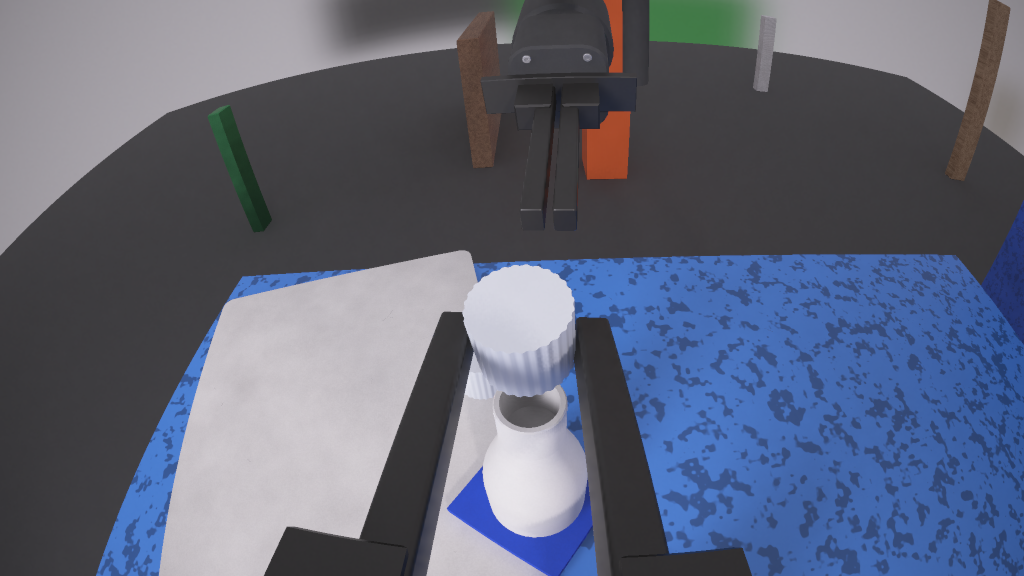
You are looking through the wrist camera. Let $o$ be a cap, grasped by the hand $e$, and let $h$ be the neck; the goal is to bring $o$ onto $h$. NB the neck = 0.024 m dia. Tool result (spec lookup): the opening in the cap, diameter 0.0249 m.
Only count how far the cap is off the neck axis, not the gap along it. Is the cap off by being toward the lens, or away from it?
Away from the lens, 4 mm.

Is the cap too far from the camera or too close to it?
Too far from the camera, by 4 mm.

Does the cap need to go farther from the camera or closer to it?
Closer to the camera, by 4 mm.

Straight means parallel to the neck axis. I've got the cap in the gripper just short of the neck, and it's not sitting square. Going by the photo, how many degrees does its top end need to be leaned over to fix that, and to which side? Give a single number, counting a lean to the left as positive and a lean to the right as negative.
-3°

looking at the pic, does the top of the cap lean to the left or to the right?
left

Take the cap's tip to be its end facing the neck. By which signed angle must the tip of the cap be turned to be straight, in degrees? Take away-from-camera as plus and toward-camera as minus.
-8°
